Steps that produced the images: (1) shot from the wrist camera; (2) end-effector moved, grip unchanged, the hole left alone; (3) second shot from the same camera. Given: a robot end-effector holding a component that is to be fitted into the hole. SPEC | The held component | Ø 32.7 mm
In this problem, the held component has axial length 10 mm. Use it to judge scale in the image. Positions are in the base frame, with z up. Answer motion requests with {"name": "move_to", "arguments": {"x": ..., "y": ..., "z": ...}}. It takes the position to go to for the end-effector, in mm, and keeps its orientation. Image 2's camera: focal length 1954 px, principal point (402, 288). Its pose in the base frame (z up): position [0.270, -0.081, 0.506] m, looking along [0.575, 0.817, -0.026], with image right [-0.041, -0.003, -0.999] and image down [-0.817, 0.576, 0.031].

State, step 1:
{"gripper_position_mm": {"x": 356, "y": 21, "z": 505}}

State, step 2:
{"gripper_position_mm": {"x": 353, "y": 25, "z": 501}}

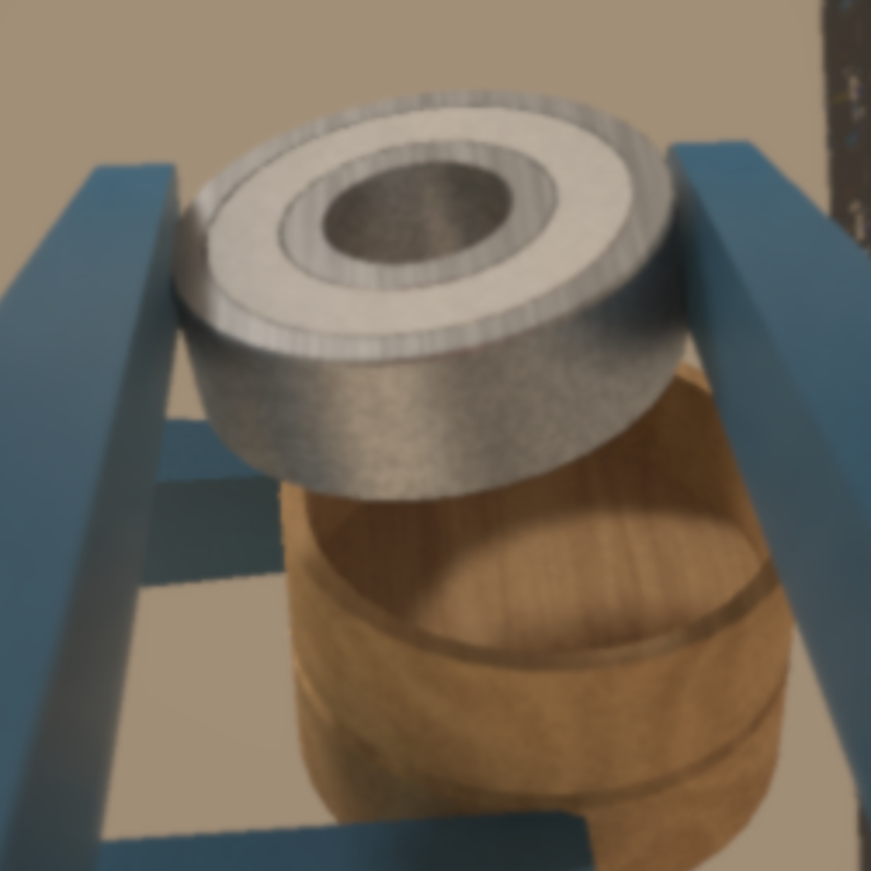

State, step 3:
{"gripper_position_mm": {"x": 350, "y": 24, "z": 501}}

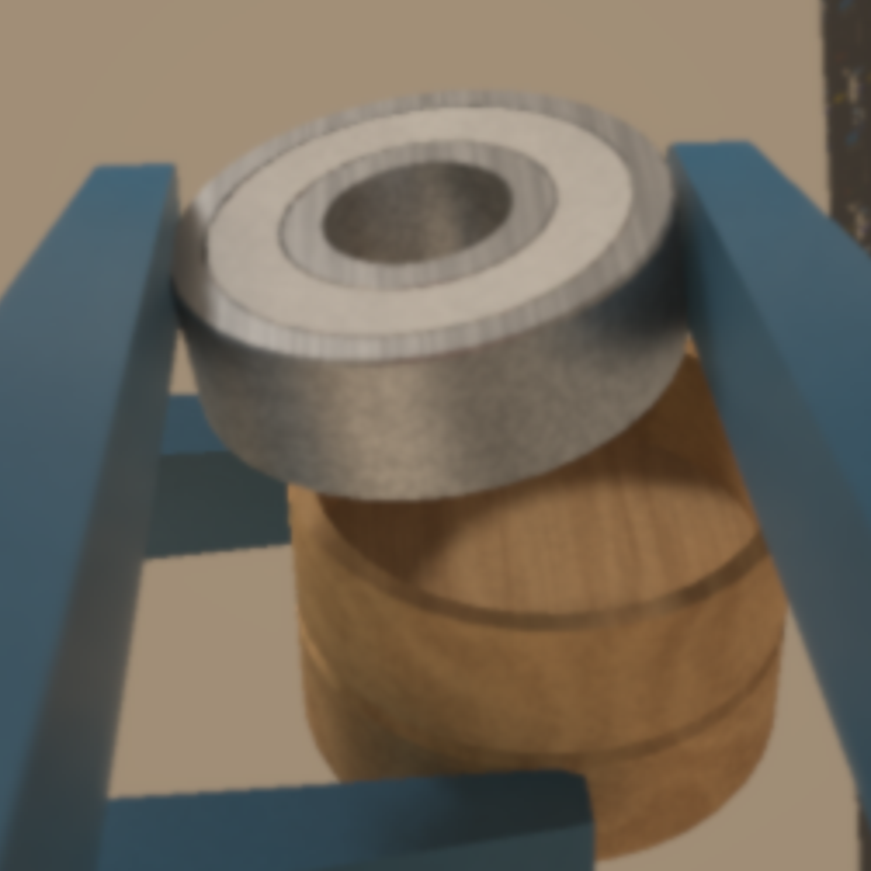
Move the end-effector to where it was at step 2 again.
{"name": "move_to", "arguments": {"x": 353, "y": 25, "z": 501}}
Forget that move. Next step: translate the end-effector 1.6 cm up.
{"name": "move_to", "arguments": {"x": 350, "y": 24, "z": 517}}
